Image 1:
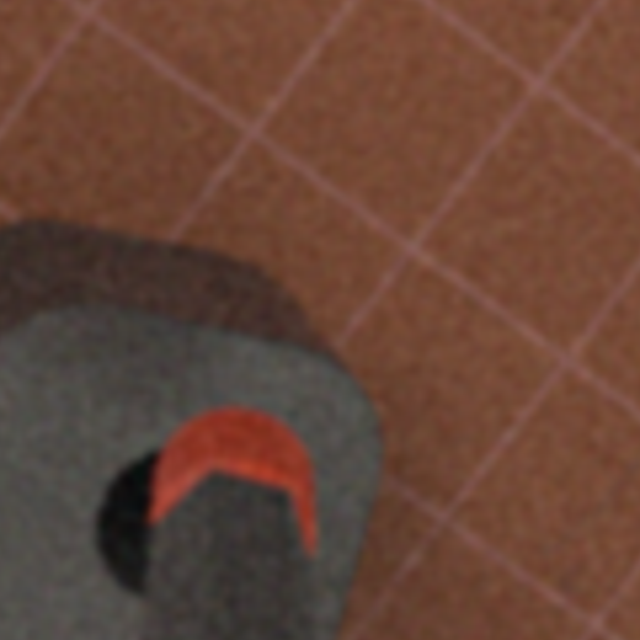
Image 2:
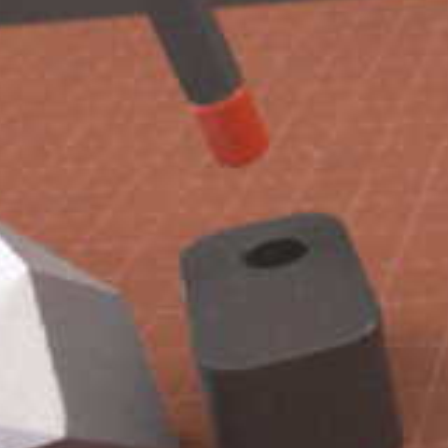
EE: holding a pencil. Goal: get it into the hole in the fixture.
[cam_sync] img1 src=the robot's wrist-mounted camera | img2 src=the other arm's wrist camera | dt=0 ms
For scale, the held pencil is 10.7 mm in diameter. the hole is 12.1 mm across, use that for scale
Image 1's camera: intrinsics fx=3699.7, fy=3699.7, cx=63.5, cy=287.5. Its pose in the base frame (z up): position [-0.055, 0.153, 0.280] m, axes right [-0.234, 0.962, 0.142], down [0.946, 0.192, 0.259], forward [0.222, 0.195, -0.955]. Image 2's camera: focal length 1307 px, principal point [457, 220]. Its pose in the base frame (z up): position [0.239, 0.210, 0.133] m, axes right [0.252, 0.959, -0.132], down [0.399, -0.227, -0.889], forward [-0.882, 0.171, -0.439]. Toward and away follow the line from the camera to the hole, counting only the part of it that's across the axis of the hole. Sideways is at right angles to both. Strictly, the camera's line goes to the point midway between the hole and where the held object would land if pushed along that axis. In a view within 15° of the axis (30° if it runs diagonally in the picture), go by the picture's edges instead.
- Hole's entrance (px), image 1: [178, 526]
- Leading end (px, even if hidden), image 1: [234, 478]
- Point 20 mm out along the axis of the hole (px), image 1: [228, 620]
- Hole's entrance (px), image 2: [275, 252]
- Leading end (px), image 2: [245, 154]
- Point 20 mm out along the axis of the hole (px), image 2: [253, 153]
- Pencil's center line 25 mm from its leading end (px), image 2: [190, 35]
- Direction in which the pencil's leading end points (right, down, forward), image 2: [0.30, 0.81, 0.50]
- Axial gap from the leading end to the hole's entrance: 16.5 mm
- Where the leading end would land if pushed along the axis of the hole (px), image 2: [262, 233]
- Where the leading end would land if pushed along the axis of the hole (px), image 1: [192, 408]

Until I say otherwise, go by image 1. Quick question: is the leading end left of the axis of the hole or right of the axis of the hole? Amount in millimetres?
Right, 5.1 mm

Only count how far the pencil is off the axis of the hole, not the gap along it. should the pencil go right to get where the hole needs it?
no

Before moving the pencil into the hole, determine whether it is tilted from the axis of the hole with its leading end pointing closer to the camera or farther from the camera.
Farther

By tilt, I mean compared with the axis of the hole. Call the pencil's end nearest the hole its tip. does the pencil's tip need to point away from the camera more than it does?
no

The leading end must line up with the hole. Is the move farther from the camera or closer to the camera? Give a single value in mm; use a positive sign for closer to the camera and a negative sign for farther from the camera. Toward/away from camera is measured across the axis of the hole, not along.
-7.5

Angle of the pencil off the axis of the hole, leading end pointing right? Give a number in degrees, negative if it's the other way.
10

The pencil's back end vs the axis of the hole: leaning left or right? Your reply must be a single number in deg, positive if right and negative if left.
-10

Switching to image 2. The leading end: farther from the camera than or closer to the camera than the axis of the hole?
Farther

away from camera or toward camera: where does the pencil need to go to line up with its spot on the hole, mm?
toward camera, 8.9 mm

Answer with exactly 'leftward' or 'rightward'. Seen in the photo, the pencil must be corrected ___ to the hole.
rightward

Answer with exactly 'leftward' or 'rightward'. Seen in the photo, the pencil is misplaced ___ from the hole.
leftward
